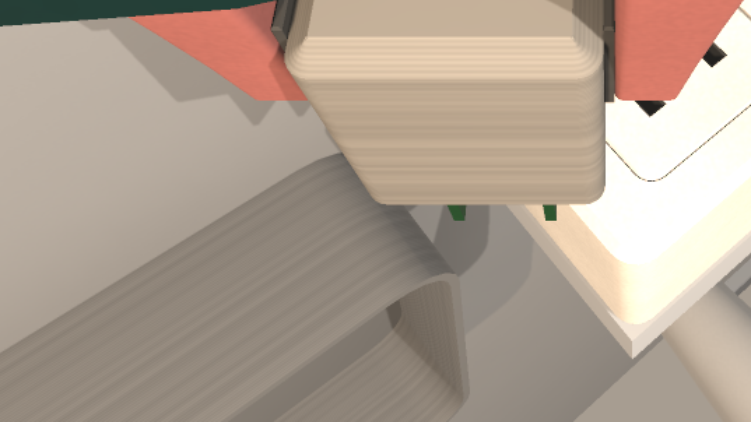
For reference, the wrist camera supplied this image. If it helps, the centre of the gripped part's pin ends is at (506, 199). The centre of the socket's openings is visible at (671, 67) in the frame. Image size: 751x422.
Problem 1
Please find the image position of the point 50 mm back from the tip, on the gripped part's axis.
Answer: (455, 21)
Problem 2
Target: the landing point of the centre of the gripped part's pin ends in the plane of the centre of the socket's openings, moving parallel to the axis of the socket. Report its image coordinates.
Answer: (509, 206)
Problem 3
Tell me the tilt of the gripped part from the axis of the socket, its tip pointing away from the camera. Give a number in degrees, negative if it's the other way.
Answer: -1
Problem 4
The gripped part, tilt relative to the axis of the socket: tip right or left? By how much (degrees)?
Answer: Left, 1 deg
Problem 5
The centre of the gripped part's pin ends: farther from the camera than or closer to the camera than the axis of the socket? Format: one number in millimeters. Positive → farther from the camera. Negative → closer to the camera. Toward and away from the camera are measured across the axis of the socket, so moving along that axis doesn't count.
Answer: -19
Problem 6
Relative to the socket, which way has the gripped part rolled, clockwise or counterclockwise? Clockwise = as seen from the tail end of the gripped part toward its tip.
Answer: Clockwise
